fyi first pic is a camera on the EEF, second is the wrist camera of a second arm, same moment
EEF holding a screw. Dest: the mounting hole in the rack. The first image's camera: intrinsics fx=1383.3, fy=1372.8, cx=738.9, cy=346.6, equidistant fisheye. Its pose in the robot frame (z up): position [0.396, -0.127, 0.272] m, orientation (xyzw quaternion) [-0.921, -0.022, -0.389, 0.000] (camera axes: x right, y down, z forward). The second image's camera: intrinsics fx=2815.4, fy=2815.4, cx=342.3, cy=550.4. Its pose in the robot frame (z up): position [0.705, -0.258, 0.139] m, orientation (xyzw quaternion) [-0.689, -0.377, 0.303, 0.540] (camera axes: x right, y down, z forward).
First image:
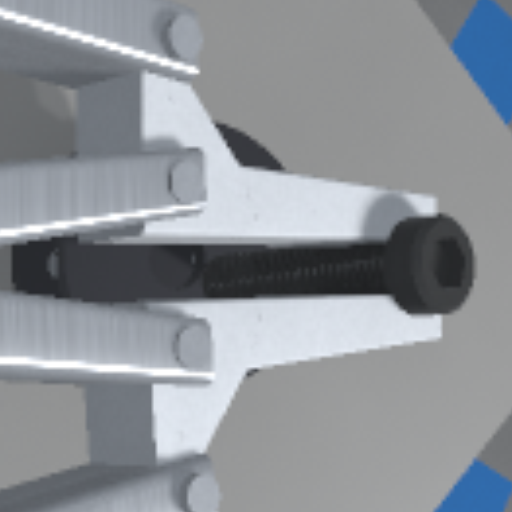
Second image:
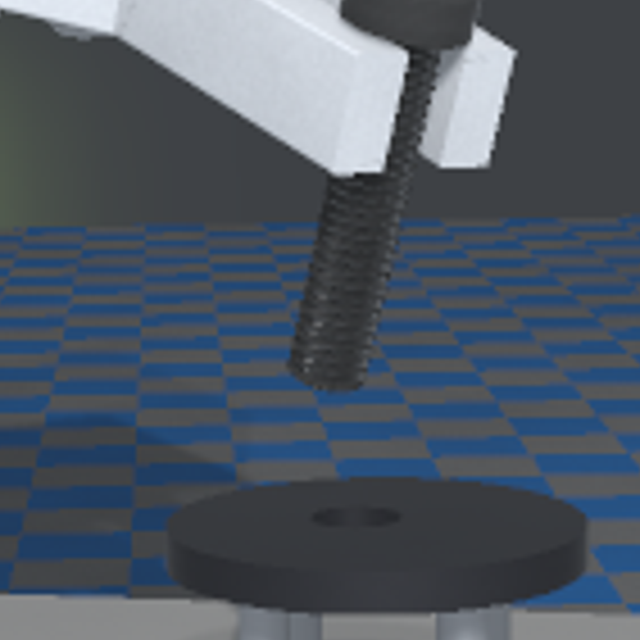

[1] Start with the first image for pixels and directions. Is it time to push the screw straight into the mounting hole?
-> No. Swing the screw's back end 19° closer to the camera, pivoting on its tip. Shift the screw 3.9 mm up in the image. Then guide it straight in.
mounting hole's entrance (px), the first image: [177, 259]
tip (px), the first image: [220, 282]
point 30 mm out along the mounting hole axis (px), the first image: [264, 250]
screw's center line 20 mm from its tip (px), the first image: [323, 273]
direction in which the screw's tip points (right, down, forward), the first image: [-0.90, 0.03, 0.43]
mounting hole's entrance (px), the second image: [356, 517]
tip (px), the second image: [325, 375]
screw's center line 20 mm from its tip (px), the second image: [369, 183]
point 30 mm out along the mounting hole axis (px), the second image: [353, 213]
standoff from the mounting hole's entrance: 14.6 mm
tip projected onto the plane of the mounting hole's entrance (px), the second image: [327, 523]
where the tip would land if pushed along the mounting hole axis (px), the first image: [180, 284]
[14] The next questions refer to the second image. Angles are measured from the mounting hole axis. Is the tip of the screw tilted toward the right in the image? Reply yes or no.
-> no
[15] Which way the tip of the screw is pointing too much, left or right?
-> It points too much to the left.
